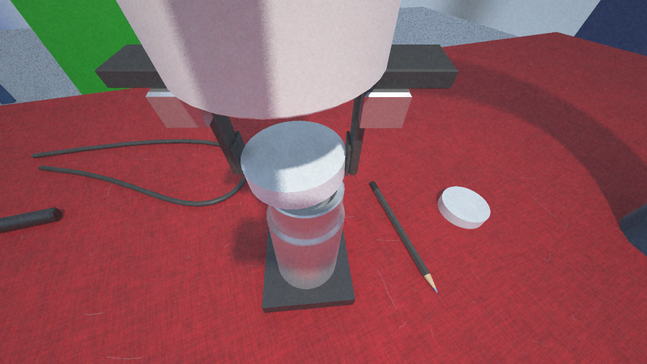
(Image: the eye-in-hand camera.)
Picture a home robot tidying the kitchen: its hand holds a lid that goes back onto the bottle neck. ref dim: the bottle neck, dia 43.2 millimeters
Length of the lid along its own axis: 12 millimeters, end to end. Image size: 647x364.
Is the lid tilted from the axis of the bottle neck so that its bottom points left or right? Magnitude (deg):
Right, 4°
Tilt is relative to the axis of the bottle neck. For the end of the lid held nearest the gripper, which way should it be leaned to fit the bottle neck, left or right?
right
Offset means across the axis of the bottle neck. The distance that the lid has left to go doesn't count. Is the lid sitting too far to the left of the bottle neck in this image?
Yes
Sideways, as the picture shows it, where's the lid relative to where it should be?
Too far left
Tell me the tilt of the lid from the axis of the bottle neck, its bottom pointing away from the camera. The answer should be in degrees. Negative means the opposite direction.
2
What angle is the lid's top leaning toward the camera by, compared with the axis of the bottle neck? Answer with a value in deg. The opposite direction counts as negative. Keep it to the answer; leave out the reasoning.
2
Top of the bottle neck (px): [305, 184]
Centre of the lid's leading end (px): [296, 169]
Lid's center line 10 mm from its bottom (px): [294, 155]
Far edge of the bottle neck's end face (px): [304, 159]
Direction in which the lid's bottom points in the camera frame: [0.03, 0.65, 0.76]
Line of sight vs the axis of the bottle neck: 42°
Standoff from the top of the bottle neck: 12.3 mm
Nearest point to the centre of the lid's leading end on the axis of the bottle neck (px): [305, 168]
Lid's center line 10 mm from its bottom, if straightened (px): [295, 154]
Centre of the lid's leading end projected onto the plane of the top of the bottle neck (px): [297, 185]
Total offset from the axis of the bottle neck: 4.4 mm
